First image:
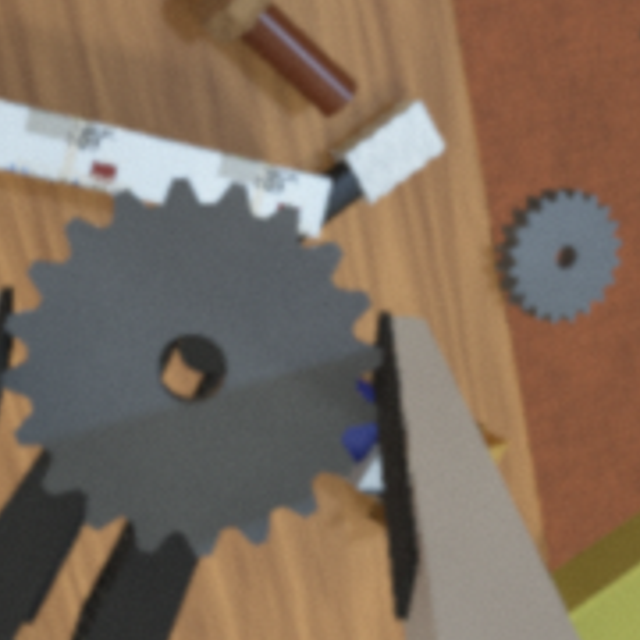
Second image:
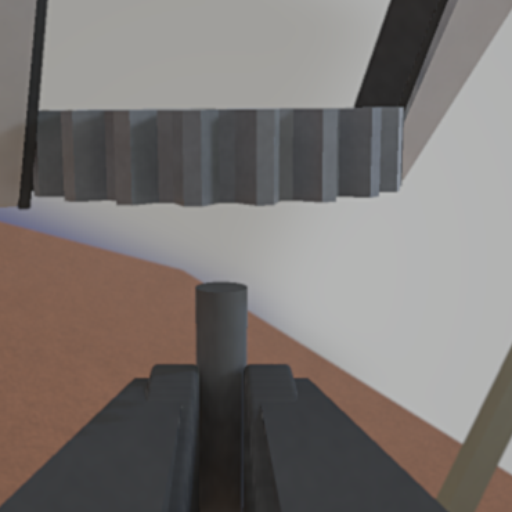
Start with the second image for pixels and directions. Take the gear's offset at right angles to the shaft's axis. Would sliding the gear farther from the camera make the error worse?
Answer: No
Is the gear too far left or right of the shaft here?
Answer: left
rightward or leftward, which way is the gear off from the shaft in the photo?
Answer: leftward
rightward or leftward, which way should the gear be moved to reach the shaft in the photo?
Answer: rightward
